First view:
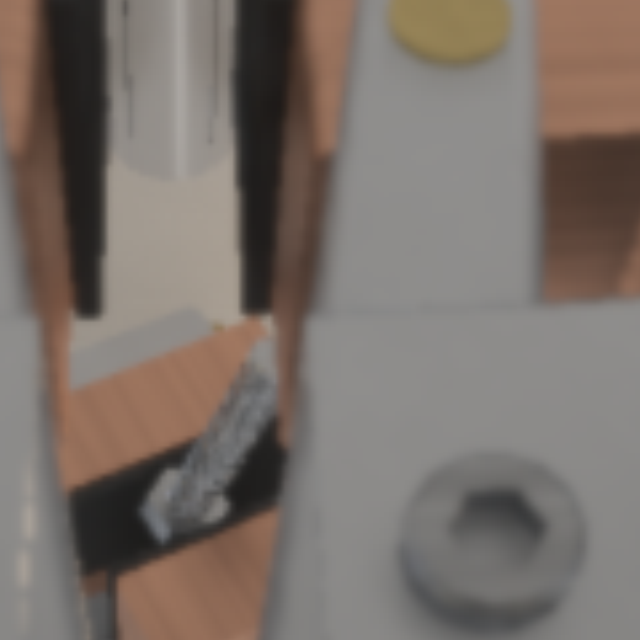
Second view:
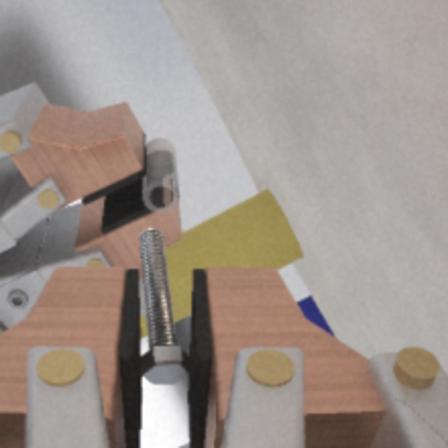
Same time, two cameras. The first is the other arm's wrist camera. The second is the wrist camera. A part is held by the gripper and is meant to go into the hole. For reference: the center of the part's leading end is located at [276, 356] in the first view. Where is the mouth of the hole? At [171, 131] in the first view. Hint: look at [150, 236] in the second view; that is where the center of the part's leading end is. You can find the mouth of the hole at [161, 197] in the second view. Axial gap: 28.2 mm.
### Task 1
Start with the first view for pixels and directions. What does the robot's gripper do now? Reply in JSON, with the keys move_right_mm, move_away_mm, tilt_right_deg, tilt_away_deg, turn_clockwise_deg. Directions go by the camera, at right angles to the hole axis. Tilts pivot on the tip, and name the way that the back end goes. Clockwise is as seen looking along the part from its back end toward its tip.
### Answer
{"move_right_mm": -7.6, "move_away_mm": -2.2, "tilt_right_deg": 16, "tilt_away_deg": 5, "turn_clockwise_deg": 0}
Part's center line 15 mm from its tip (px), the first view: [215, 458]
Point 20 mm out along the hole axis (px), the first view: [172, 316]
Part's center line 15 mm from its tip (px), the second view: [159, 313]
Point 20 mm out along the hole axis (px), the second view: [162, 248]
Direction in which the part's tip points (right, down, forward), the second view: [-0.08, -0.79, 0.60]
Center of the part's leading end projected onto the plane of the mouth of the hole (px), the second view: [151, 163]
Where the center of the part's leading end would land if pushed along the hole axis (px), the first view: [298, 108]
